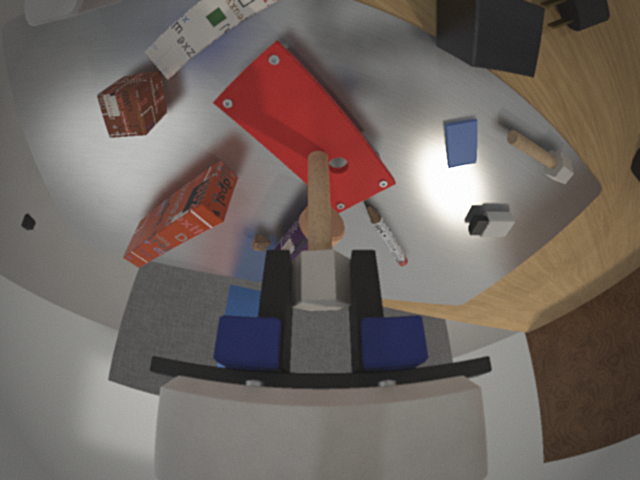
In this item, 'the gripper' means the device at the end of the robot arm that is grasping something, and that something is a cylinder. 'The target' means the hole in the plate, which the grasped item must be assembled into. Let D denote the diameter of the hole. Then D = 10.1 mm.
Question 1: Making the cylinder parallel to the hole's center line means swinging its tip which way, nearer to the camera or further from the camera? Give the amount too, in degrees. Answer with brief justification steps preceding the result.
Tip at [318, 157]
50 mm back along its center line: [320, 253]
If it were straight, that would be at [316, 239]
The difference has a component of 17.7 px further from the camera
At about 1.59 px/mm, that's 17.7 / 1.59 = 11.1 mm
Its back end leans asin(11.1 / 50) = 13° that way, so its tip points nearer to the camera
Answer: Further, 13°

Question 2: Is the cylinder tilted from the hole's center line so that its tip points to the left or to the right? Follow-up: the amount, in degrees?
Left, 1°

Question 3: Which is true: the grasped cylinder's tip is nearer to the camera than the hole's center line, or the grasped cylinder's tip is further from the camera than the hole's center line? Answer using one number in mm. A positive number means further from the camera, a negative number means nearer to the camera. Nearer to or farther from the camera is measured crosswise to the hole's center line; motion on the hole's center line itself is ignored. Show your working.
Tip at [318, 157], hole at [338, 166]
Gap along the axis ≈ 1.2 mm
Pushed straight in, it lands at [318, 156]
Its miss has a component of 10.3 px nearer to the camera
Scale that way ≈ 1.62 px/mm
Offset = 10.3 / 1.62 = 6.4 mm
Answer: -6.4

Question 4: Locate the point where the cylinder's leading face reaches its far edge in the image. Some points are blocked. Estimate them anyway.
[318, 164]

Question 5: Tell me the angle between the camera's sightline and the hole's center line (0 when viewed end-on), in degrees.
36°

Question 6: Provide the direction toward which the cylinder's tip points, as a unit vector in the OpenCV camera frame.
[-0.02, -0.92, 0.40]

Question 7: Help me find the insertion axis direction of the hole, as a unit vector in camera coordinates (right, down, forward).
[0.00, -0.81, 0.59]
